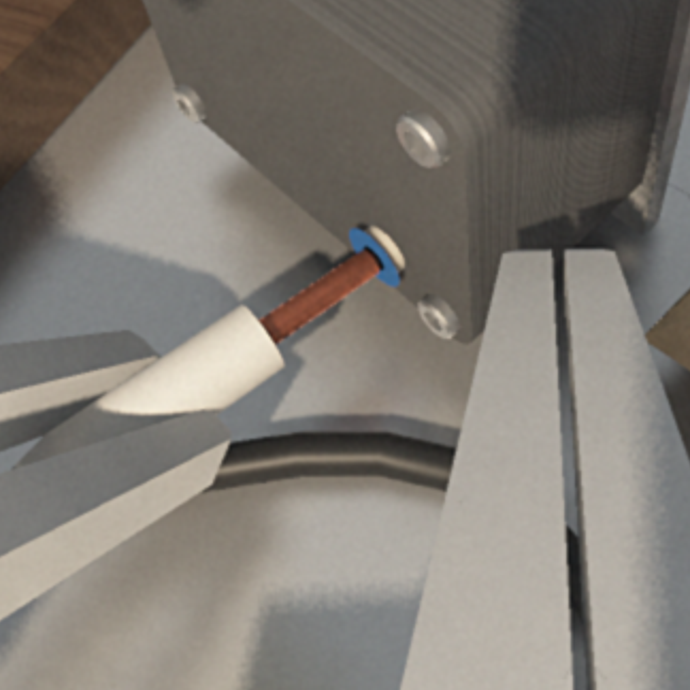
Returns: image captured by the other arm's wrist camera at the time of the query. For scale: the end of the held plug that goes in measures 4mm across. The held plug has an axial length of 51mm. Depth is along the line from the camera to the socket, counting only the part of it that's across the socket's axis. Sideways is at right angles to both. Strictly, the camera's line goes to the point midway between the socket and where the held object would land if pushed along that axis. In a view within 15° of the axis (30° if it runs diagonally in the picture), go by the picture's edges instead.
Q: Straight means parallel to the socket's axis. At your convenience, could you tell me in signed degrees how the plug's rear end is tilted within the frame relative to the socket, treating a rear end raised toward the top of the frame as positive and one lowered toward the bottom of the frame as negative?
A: +4°
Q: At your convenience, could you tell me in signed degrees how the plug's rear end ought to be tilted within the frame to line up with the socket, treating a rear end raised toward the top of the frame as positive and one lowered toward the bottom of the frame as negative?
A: -4°
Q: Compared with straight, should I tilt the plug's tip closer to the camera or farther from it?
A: Farther from the camera.
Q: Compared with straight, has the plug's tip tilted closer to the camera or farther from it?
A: Closer to the camera.
